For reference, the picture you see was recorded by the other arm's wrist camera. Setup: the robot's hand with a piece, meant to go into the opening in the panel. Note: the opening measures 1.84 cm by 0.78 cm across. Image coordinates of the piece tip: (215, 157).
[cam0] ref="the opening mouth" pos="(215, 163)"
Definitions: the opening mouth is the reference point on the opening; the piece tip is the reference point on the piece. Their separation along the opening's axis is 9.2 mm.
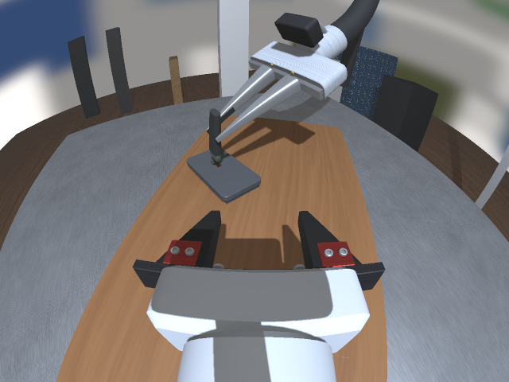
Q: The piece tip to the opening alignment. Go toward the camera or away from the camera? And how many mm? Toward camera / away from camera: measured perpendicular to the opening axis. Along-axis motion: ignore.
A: Can't tell exactly from this view: somewhere between 2.0 mm toward and 8.0 mm away. A closer look or another angle would help.
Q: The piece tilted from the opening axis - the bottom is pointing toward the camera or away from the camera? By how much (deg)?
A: away, 16°
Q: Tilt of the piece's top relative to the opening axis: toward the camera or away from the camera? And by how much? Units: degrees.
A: toward, 16°
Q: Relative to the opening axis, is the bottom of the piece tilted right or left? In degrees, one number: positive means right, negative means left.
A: -3
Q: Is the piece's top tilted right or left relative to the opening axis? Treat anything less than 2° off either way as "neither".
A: right
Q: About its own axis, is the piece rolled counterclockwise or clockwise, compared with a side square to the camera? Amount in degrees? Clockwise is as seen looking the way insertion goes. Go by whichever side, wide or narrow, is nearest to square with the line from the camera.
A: Hard to tell from this view: probably between 22° counterclockwise and 55° counterclockwise. A closer look or another angle would help.
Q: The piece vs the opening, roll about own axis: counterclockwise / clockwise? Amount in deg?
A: Unclear from this view: somewhere between 22° clockwise and 11° counterclockwise. A closer look or another angle would help.
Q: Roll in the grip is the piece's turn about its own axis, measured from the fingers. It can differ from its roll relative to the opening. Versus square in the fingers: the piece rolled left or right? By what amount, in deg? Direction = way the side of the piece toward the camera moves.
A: Can't tell exactly from this view: probably between 20° left and 13° right. A closer look or another angle would help.
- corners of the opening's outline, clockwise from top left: (209, 161), (214, 159), (222, 165), (217, 167)
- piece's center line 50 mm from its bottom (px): (215, 125)
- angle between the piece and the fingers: 64°
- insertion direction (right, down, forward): [-0.01, 0.75, 0.66]
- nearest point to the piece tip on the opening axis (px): (215, 157)
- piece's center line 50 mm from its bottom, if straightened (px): (211, 119)
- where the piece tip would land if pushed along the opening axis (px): (216, 163)
